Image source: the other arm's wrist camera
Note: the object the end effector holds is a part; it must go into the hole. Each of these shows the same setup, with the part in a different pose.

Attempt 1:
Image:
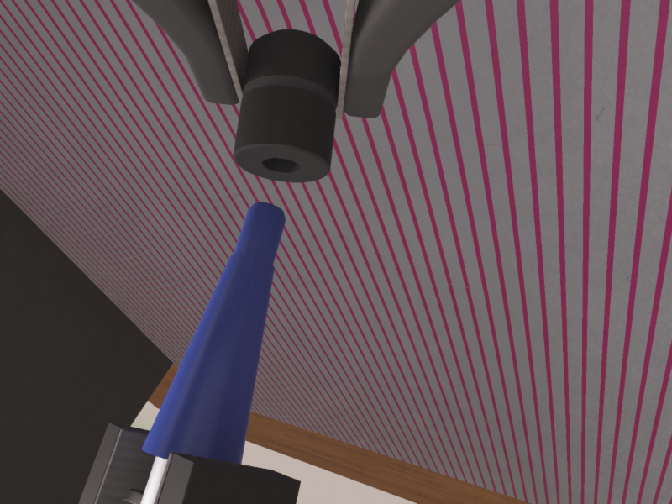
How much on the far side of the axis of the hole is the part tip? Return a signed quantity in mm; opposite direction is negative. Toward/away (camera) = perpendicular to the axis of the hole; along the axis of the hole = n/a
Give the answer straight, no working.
-1
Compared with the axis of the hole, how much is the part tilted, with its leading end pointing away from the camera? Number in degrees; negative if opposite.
5
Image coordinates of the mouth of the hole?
[281, 166]

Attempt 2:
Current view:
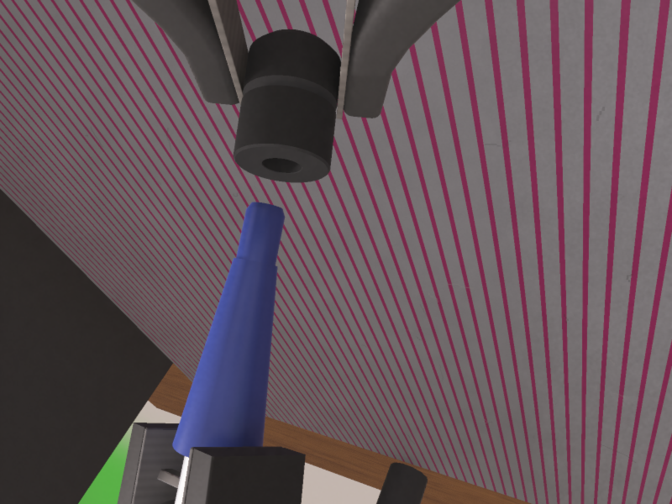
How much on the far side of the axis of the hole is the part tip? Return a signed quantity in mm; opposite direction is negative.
-1
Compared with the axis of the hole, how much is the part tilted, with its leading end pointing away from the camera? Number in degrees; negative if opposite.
-7
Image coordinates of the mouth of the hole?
[281, 166]

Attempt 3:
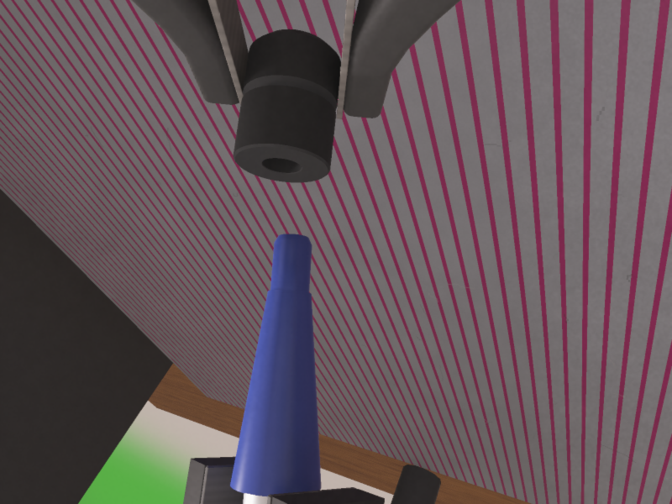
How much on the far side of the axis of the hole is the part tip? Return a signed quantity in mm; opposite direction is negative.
3
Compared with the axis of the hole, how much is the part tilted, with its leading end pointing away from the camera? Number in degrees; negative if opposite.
0
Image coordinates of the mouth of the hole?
[281, 166]

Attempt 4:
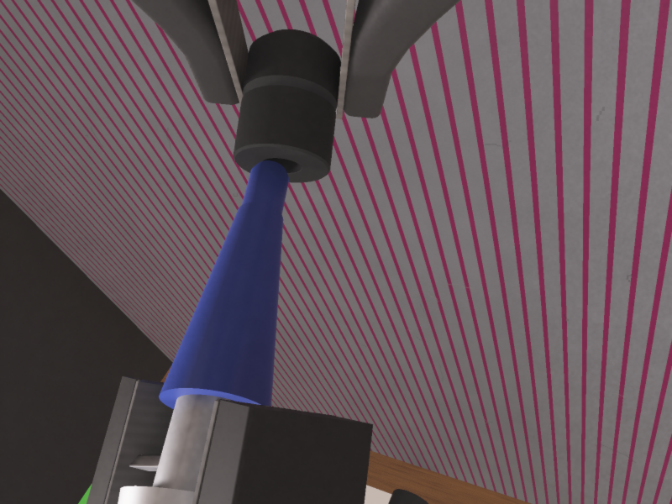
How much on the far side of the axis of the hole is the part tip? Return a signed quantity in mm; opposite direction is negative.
-1
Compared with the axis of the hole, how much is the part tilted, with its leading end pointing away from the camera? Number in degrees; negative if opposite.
20
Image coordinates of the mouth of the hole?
[281, 166]

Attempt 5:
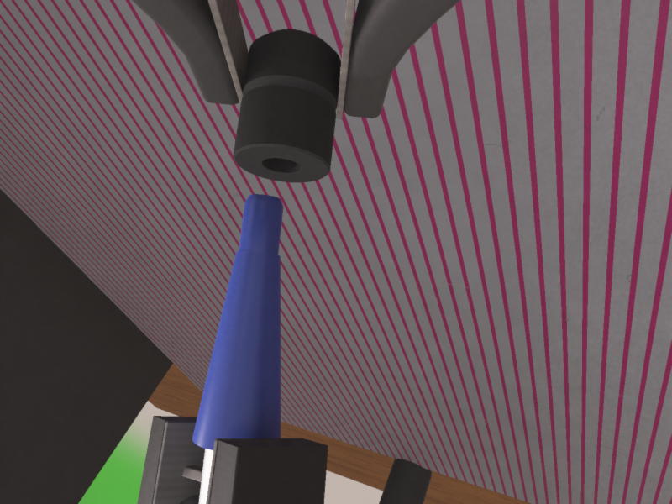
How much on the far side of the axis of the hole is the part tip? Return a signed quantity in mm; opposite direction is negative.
0
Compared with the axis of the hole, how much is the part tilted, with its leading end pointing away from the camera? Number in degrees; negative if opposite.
-7
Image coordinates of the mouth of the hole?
[281, 166]

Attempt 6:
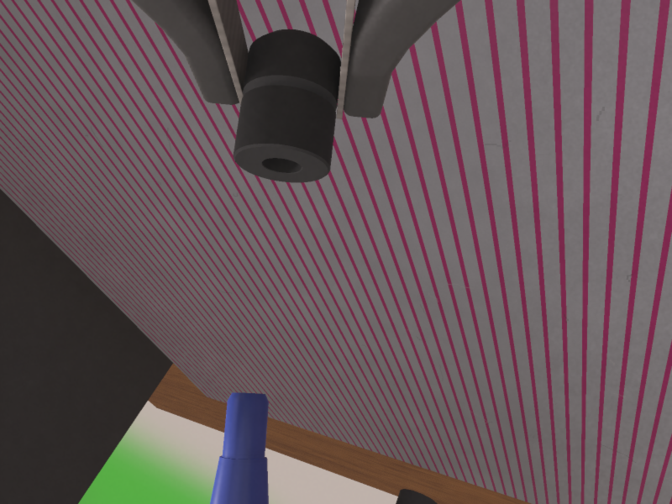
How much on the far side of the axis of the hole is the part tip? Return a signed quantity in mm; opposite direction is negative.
3
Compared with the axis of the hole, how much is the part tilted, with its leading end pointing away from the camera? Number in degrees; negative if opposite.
5
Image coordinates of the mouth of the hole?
[281, 166]
